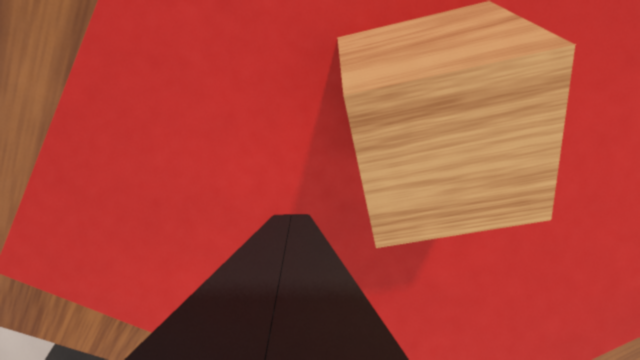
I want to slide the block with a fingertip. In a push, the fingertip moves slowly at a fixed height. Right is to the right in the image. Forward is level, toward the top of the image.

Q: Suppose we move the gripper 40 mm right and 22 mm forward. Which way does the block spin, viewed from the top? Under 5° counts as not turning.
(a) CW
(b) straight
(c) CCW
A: b
